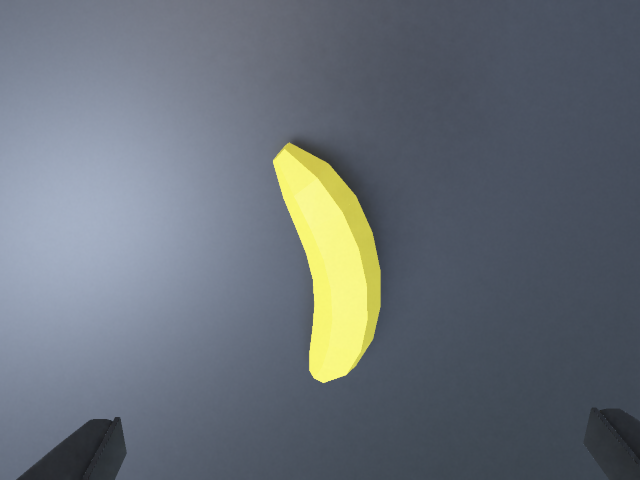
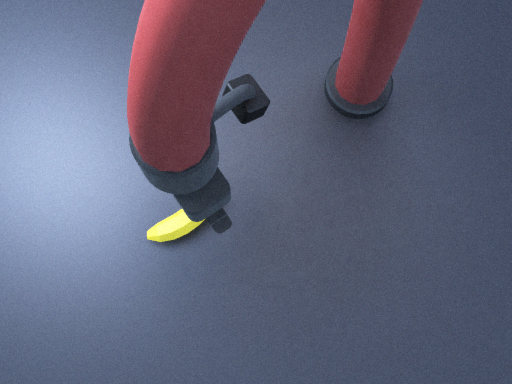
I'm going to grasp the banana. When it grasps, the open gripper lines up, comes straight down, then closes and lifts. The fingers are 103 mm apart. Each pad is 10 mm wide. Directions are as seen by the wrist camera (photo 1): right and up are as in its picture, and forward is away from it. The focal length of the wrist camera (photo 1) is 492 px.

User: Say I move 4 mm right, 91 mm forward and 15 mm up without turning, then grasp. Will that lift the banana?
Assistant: No

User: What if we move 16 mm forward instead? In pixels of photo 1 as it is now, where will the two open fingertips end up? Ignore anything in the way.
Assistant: [149, 409] and [552, 401]

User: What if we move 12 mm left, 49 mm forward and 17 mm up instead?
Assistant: [149, 319] and [468, 314]

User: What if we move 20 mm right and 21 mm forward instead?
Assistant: [232, 402] and [618, 395]
